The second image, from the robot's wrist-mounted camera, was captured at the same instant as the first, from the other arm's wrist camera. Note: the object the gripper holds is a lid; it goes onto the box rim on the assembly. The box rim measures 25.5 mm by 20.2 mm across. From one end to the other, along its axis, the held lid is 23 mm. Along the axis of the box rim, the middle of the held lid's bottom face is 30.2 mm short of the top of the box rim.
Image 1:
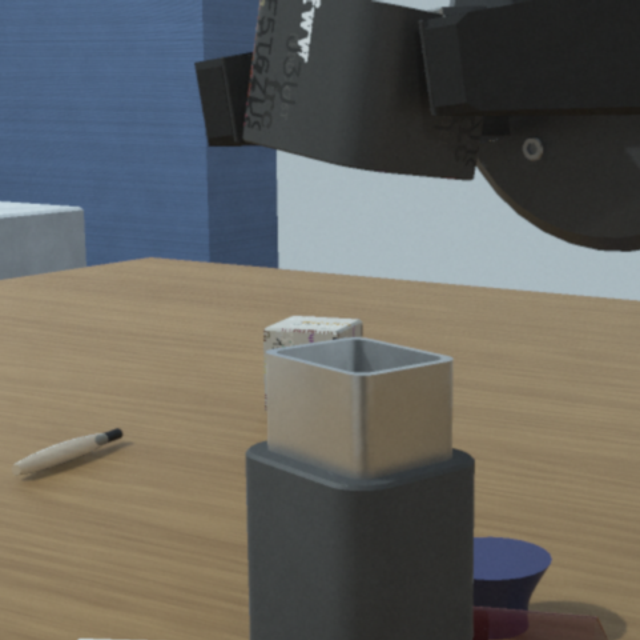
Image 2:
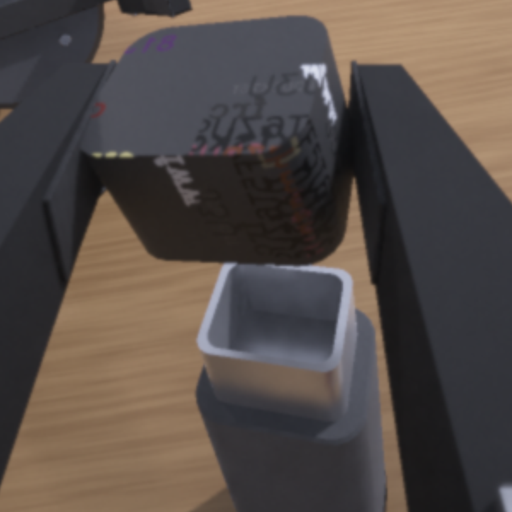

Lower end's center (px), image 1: (357, 160)
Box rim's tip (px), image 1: (358, 355)
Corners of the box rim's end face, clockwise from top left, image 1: (258, 351), (357, 336), (461, 359), (360, 377)
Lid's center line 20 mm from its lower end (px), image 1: (377, 26)
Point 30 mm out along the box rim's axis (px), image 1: (357, 161)
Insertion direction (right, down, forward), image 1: [-0.01, 0.98, 0.20]
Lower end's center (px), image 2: (251, 189)
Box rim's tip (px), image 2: (276, 309)
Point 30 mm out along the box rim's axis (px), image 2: (252, 190)
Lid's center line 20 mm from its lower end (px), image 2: (210, 94)
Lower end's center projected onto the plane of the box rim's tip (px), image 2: (276, 309)
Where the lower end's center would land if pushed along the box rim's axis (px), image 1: (358, 355)

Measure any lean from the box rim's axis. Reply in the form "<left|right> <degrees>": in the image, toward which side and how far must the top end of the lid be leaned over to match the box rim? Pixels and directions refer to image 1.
left 9

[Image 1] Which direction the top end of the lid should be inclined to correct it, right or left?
It should be inclined to the left.

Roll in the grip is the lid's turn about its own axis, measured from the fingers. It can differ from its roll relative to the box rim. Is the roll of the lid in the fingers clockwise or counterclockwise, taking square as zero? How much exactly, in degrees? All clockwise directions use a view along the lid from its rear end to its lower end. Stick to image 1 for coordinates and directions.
Clockwise, 12°

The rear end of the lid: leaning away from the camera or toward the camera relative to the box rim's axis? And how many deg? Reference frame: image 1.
Toward, 1°

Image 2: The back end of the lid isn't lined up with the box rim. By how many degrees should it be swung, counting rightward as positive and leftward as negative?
+8°

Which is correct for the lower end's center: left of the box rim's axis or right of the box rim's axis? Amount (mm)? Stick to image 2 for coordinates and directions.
0 mm
